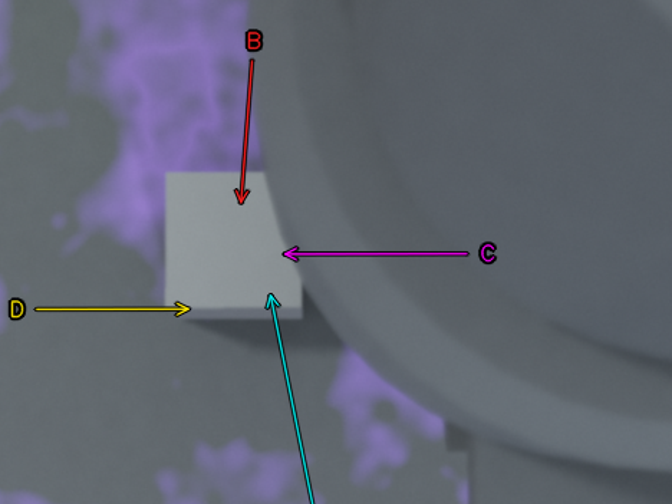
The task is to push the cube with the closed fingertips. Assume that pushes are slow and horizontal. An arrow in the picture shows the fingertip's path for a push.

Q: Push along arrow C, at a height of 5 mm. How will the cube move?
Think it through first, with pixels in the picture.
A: The push goes from (467, 253) to (285, 254).
In the picture, it goes mostly left.
The center of mass is at (237, 249). Projected to the push's height, it's at (239, 254).
The push's line passes through the center of mass.
Pushing left, through the center of mass, slides it with almost no turn.
Answer: It slides along with almost no turn.
